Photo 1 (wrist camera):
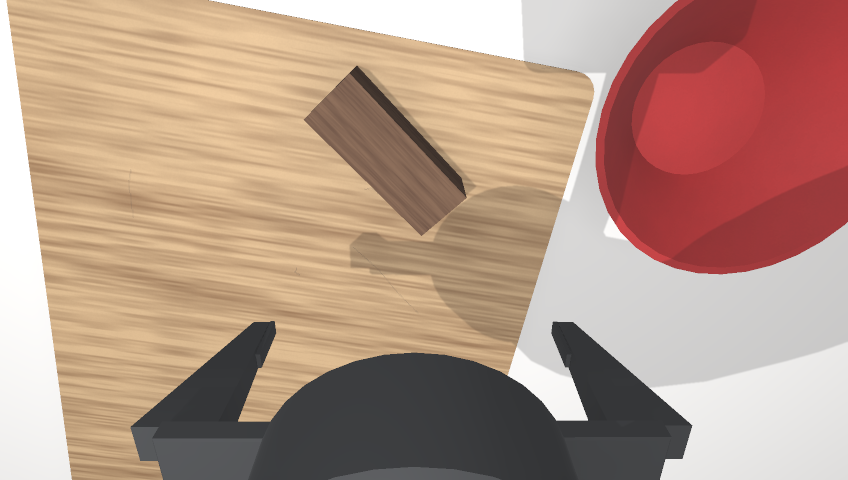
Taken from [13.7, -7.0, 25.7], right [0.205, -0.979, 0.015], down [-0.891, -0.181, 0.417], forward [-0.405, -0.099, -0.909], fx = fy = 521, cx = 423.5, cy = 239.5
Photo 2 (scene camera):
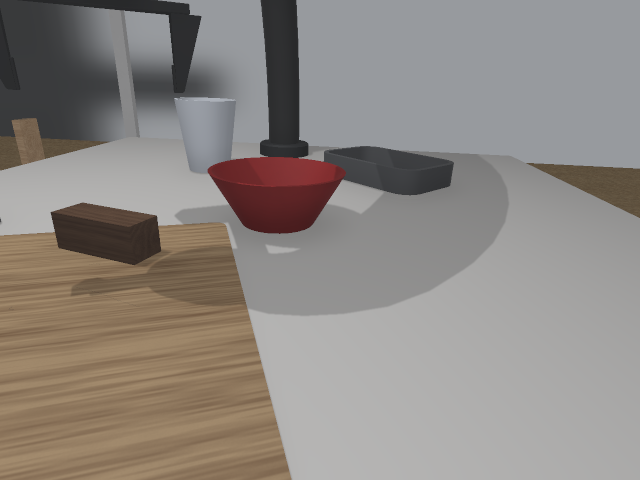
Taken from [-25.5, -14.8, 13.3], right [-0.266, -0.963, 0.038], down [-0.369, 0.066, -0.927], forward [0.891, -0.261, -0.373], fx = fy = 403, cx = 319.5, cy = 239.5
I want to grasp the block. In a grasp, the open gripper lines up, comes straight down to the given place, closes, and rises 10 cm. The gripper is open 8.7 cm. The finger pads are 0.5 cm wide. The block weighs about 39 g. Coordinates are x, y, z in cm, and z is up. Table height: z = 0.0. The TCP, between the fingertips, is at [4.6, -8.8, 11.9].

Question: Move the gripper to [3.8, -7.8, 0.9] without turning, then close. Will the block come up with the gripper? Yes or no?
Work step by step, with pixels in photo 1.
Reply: Open fingertips: [307, 212] and [478, 213]
Their height above the table: 0.9 cm
Way in: clear.
The fingers overlap it by 2.1 cm from their tips.
They only catch its edge, so the first finger pushes it aside.
Answer: No

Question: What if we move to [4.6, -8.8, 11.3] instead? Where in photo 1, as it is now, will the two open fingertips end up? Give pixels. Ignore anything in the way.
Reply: [280, 316] and [547, 316]

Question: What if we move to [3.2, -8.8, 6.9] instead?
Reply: [302, 284] and [513, 285]

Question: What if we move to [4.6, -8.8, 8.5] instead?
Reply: [298, 274] and [530, 275]

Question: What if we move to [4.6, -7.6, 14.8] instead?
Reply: [204, 381] and [534, 380]

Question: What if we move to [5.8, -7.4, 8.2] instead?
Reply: [264, 234] and [501, 235]

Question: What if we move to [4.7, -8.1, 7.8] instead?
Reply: [283, 259] and [509, 260]

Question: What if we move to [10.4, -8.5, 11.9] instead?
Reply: [286, 146] and [608, 148]
